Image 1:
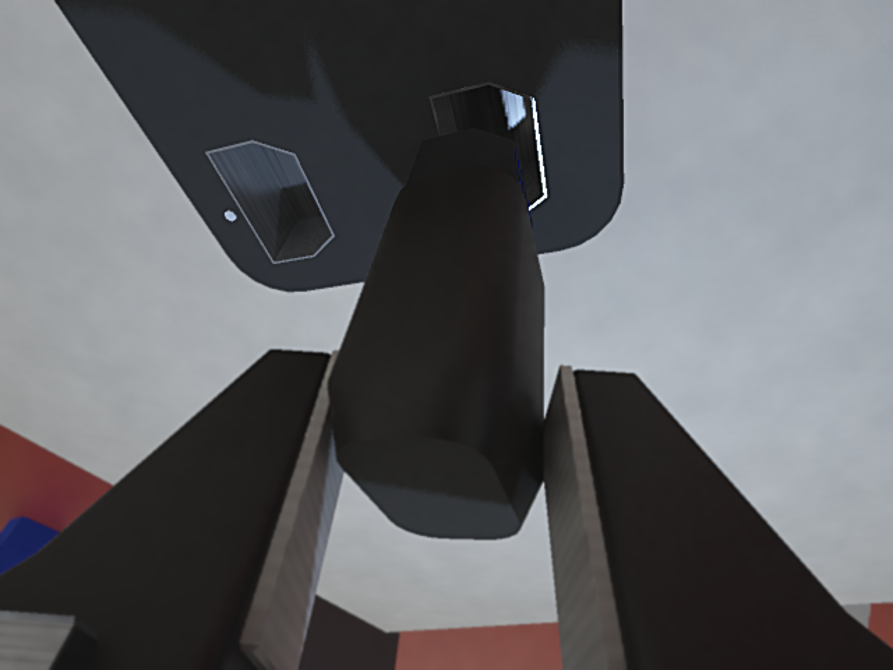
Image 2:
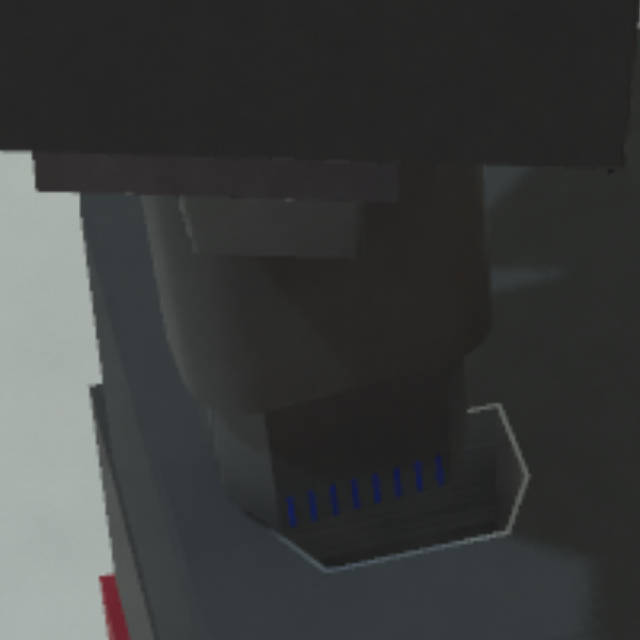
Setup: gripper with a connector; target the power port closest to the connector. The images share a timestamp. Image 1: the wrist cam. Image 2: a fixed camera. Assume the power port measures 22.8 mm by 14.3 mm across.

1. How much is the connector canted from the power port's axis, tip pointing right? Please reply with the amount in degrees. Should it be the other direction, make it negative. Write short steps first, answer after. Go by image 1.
Tip at x=483, y=193
50 mm back along its center line: x=437, y=476
If it were straight, that would be at x=466, y=464
The difference has a component of 28.9 px left
At about 10.65 px/mm, that's 28.9 / 10.65 = 2.7 mm
Its back end leans asin(2.7 / 50) = 3° that way, so its tip points right
Final answer: 3
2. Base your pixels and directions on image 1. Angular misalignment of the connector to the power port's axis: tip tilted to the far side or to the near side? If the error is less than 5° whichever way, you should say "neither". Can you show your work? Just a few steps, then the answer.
Tip at x=483, y=193
50 mm back along its center line: x=437, y=476
If it were straight, that would be at x=466, y=464
The difference has a component of 15.8 px to the far side
At about 5.5 px/mm, that's 15.8 / 5.5 = 2.9 mm
Its back end leans asin(2.9 / 50) = 3° that way, so its tip points to the near side
Final answer: neither
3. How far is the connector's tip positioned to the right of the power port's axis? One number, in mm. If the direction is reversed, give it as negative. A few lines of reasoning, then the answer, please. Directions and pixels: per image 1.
Tip at x=483, y=193, power port at x=493, y=160
Gap along the axis ≈ 2.9 mm
Pushed straight in, it lands at x=483, y=184
Its miss has a component of 8.6 px left
Scale that way ≈ 6.08 px/mm
Offset = 8.6 / 6.08 = 1.4 mm
Final answer: -1.4
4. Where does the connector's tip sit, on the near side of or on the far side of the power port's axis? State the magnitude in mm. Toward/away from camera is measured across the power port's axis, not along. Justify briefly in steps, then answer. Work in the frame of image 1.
Image 1: tip at x=483, y=193, power port at x=493, y=160
Image 2: tip at x=345, y=457, power port at x=395, y=490
Let g be the gap along the axis, d the offset away from image 1's camera, and s the offset to the right in image 1
s ≈ -1.4 mm
In image 1 it looks 5.1 mm out along the axis: 0.42 g + 0.91 d + 0.02 s = 5.1
In image 2 it looks 3.0 mm out along the axis: 0.66 g - 0.75 s = 3.0
Solving: g = 3.0 mm, d = 4.3 mm
Final answer: far side, 4.3 mm
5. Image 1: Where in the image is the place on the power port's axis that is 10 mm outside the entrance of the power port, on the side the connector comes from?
x=492, y=190
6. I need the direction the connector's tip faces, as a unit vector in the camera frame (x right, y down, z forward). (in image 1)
[0.14, -0.74, 0.66]
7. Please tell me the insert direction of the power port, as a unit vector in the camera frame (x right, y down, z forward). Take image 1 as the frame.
[0.08, -0.70, 0.71]
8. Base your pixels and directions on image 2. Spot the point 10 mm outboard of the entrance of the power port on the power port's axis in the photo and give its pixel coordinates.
x=393, y=411
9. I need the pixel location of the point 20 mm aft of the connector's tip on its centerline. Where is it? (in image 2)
x=323, y=285
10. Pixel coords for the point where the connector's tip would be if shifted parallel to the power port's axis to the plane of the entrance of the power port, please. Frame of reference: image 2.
x=346, y=479
